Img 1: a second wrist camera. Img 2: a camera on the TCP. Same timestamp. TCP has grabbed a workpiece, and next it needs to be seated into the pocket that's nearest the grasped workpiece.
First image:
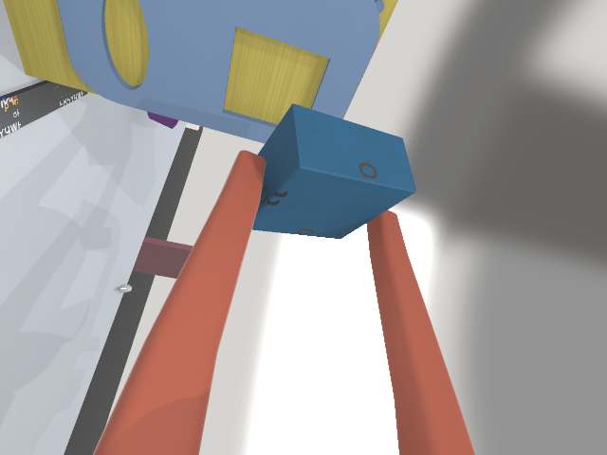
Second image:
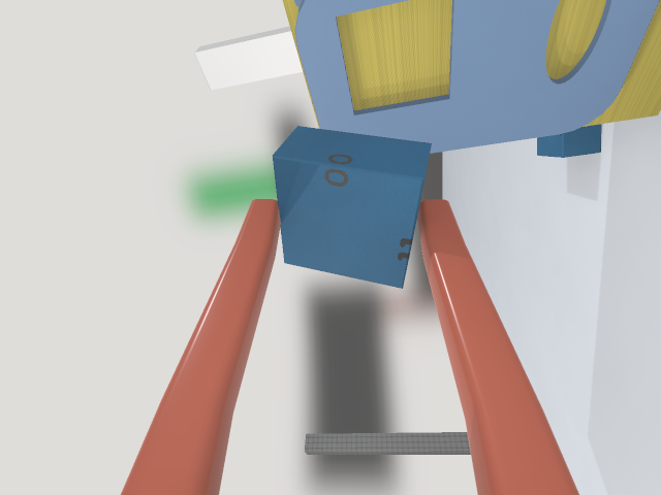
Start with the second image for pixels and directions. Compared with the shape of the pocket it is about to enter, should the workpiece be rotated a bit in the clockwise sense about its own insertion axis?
No
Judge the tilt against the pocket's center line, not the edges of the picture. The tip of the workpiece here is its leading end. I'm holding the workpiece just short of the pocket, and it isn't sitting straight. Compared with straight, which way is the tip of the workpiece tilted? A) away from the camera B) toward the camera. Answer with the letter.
A
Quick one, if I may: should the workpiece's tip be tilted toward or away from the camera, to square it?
Toward
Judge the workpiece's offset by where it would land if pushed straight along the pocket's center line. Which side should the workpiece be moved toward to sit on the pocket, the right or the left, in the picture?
right
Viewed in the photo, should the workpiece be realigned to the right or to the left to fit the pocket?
Right
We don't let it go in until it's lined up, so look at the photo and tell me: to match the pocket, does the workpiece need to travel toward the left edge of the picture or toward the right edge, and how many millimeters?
Toward the right edge, 18.7 mm
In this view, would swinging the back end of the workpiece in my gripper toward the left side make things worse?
Yes
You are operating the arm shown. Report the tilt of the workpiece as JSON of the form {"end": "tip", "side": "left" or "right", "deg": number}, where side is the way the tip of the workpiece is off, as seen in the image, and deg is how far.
{"end": "tip", "side": "right", "deg": 13}
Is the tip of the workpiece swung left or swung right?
It's swung right.
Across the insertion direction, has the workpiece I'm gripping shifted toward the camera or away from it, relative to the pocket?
It has shifted away from the camera.
